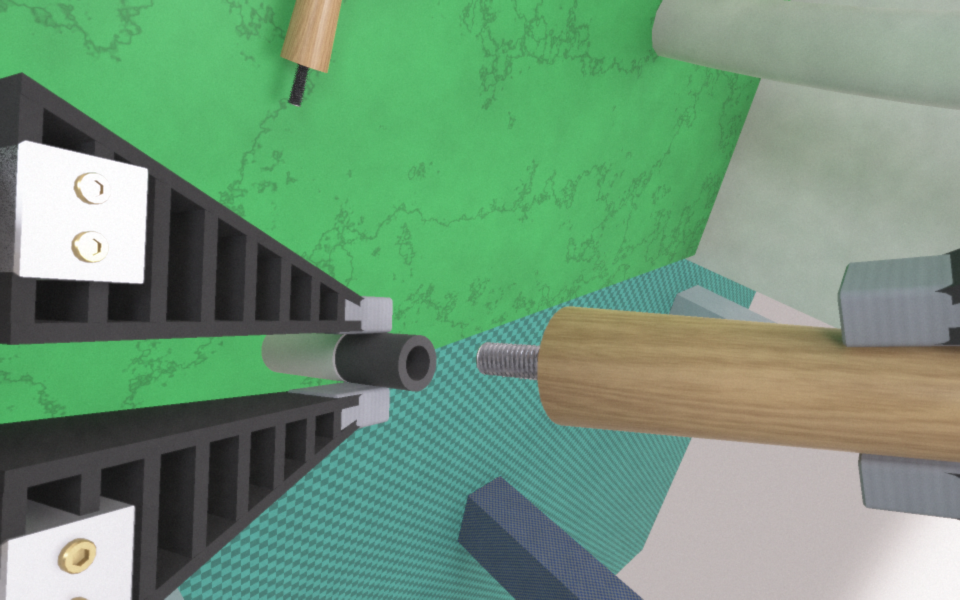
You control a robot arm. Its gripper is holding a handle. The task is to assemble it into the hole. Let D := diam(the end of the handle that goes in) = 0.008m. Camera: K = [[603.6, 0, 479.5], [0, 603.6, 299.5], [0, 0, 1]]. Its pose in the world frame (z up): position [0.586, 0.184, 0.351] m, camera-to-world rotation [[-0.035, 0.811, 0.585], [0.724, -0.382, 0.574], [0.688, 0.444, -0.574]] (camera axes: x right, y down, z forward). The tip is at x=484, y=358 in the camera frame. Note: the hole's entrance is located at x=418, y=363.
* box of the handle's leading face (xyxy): [475, 342, 493, 374]
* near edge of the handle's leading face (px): x=475, y=357
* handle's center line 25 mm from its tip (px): x=578, y=366
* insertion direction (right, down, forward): [-0.81, -0.01, 0.59]
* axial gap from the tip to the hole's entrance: 18.2 mm

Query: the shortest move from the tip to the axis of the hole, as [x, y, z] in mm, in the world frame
[0.1, -4.2, 1.2]

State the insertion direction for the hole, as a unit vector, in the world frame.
[0.36, -0.24, -0.90]

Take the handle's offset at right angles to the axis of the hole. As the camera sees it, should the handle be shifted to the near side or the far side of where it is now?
the near side

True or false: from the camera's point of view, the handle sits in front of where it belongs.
False

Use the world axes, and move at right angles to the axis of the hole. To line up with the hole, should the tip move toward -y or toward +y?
-y
